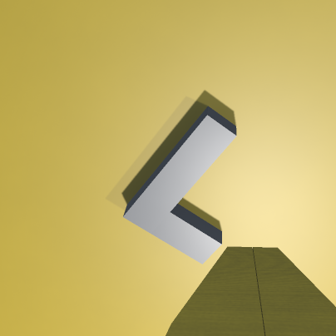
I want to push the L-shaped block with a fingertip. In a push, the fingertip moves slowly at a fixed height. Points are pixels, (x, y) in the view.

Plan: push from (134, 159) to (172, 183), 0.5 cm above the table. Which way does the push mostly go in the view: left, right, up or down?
right

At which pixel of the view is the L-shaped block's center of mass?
(181, 192)

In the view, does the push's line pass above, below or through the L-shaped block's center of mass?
Through it

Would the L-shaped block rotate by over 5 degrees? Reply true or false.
false
